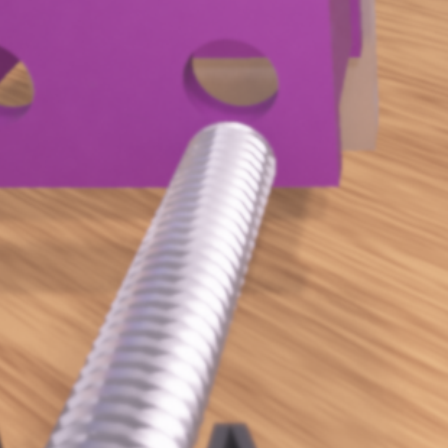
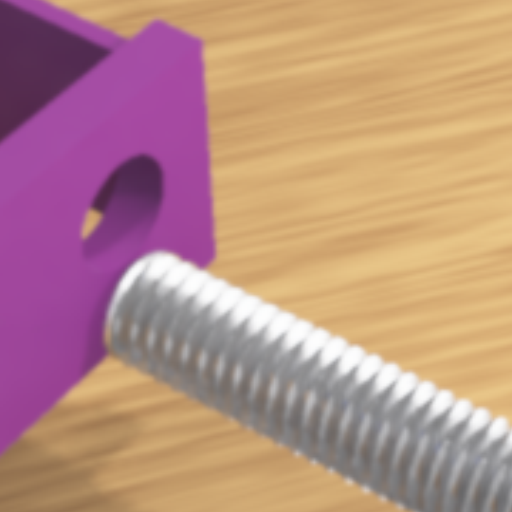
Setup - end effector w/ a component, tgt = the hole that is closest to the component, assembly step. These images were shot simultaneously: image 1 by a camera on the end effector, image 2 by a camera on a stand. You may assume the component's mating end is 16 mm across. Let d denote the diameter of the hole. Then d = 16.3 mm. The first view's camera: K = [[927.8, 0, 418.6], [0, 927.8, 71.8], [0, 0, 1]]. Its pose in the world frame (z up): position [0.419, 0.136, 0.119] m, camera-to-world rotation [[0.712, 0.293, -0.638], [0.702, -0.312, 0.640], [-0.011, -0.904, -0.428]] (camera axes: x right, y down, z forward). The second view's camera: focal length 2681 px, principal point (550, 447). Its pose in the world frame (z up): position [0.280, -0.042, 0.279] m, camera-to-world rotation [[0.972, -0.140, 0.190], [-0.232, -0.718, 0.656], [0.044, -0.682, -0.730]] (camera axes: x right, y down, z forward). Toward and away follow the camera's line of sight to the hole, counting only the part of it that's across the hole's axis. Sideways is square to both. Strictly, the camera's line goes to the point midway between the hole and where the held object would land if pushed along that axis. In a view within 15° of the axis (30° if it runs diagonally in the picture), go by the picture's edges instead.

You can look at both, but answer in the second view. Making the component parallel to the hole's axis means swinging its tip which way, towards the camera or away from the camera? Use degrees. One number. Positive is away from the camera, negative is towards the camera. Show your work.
If it were straight, the component would be seen about 61° from end-on
It's seen about 61° from end-on
Its rear end leans 61 - 61 = 0°
Answer: 0
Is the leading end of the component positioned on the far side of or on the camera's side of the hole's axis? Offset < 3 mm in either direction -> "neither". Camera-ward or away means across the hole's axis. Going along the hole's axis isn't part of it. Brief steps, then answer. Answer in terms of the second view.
The second view: tip at (138, 304), hole at (123, 214)
The first view: tip at (231, 160), hole at (230, 83)
Let g be the gap along the axis, d the offset away from the second view's camera, and s the offset downward in the second view
s ≈ 9.5 mm
In the second view it looks 6.7 mm out along the axis: 0.86 g + 0.5 d - 0.01 s = 6.7
In the first view it looks 5.6 mm across the axis (right is positive): 0.91 d - 0.42 s = 5.6
Solving: g = 1.8 mm, d = 10.5 mm
Answer: Far side
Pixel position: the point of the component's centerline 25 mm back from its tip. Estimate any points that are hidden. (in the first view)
(199, 245)
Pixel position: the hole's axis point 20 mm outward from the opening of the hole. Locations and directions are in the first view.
(204, 141)
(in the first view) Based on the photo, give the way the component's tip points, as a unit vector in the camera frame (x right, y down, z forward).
[0.01, -0.43, 0.90]
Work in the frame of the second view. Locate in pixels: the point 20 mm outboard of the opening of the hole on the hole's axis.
(251, 277)
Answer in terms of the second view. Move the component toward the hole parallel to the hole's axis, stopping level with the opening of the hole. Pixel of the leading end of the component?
(127, 298)
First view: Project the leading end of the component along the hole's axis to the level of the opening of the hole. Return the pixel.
(233, 154)
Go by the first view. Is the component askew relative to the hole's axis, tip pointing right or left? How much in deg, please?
0 degrees
